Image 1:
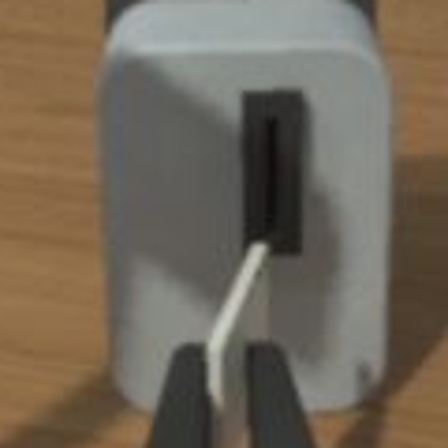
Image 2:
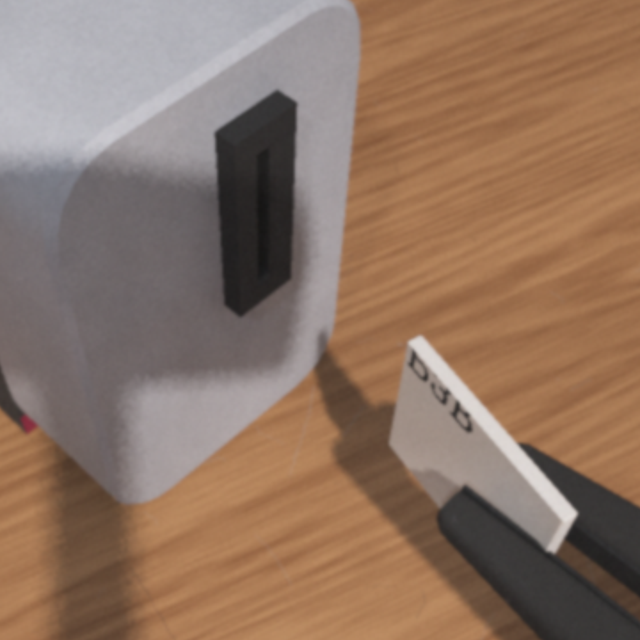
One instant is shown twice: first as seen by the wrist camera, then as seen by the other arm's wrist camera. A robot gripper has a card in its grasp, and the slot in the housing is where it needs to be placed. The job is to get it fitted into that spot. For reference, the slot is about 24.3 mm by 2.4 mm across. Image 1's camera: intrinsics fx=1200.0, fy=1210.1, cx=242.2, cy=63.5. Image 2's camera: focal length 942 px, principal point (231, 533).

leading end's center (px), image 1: (260, 307)
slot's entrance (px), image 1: (272, 178)
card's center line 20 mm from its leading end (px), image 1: (234, 372)
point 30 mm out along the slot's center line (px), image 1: (280, 254)
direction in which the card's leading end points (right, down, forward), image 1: [0.22, -0.32, 0.92]
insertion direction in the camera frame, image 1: [-0.02, -0.34, 0.94]
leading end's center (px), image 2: (403, 393)
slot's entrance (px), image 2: (266, 220)
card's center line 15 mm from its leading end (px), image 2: (465, 468)
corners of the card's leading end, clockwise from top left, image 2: (407, 341), (420, 334), (399, 437), (388, 443)
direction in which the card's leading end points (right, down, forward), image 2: [-0.49, -0.75, 0.43]
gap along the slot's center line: 31.5 mm
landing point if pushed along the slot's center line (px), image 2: (250, 276)
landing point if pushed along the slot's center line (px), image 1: (255, 221)
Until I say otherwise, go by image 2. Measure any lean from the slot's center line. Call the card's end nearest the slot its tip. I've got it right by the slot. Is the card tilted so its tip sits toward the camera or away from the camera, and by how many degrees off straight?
Tip away from the camera, 9°
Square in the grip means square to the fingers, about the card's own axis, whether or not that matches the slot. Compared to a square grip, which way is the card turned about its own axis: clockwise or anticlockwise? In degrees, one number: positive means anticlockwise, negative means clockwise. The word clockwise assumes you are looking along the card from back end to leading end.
0
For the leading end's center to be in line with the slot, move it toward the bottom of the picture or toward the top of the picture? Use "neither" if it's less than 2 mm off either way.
up
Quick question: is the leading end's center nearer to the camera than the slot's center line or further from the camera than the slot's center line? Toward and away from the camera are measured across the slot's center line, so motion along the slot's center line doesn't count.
further
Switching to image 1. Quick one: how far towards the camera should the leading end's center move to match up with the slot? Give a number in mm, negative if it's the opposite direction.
8.8
